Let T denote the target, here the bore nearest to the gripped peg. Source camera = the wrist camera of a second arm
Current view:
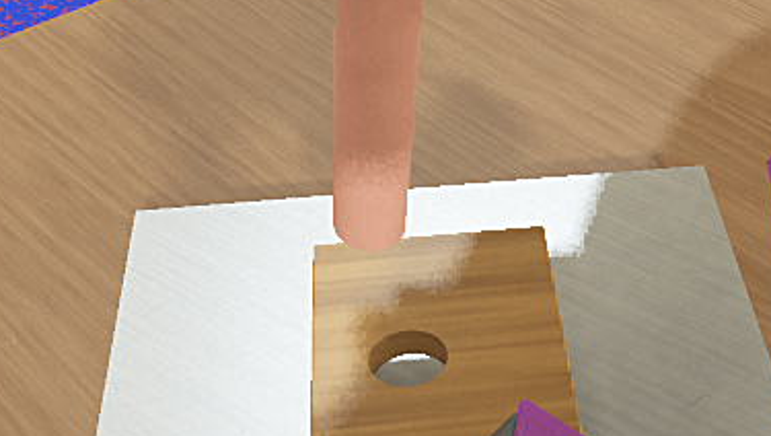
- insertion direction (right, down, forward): [-0.02, 0.71, 0.70]
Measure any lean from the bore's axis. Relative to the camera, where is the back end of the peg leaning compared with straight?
Toward the camera
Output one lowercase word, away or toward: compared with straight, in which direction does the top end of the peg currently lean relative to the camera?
toward
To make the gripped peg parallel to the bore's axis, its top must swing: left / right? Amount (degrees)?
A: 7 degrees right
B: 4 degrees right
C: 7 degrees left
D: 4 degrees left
C
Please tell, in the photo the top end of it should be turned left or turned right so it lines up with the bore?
left
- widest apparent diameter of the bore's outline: 80 px
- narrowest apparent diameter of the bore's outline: 56 px
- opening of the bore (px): (408, 357)
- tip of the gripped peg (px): (369, 223)
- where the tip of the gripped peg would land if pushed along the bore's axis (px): (390, 366)
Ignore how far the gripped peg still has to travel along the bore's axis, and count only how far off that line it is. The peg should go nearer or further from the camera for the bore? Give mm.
Further, 1.6 mm.
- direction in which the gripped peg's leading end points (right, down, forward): [-0.18, 0.60, 0.78]
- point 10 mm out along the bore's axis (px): (402, 318)
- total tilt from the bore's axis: 12 degrees
